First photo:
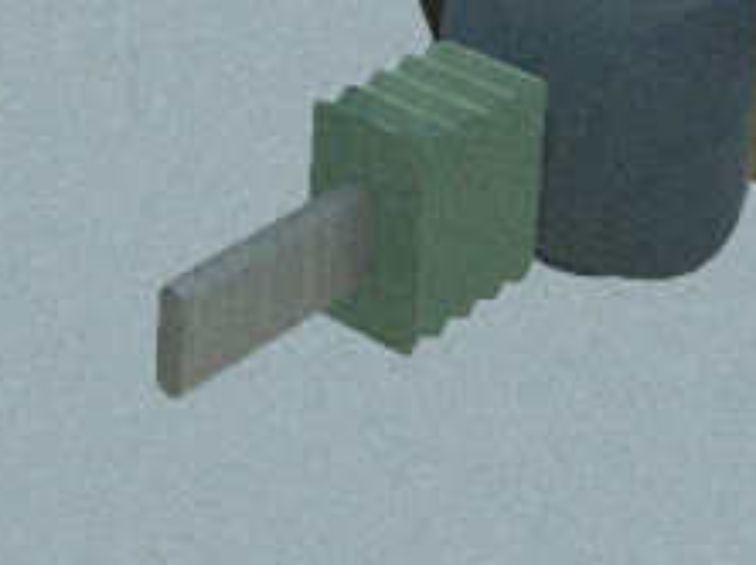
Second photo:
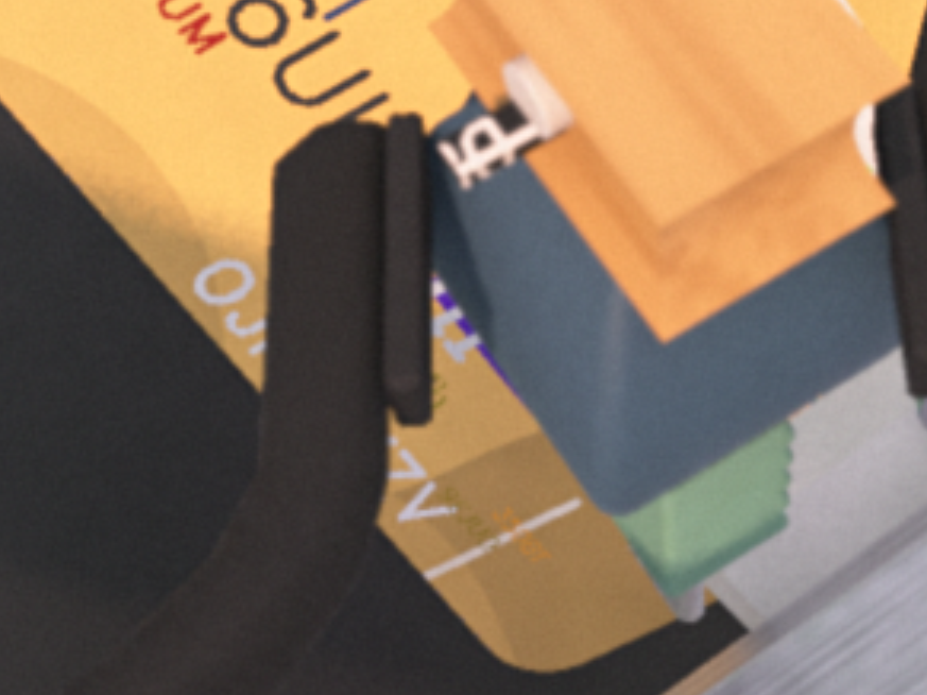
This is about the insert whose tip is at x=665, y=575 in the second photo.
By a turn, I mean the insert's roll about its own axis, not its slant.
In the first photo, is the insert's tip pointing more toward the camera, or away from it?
toward

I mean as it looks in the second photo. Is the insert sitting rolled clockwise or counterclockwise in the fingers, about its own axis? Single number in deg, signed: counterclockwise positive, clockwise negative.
30

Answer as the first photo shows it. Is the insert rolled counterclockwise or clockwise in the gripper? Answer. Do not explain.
clockwise
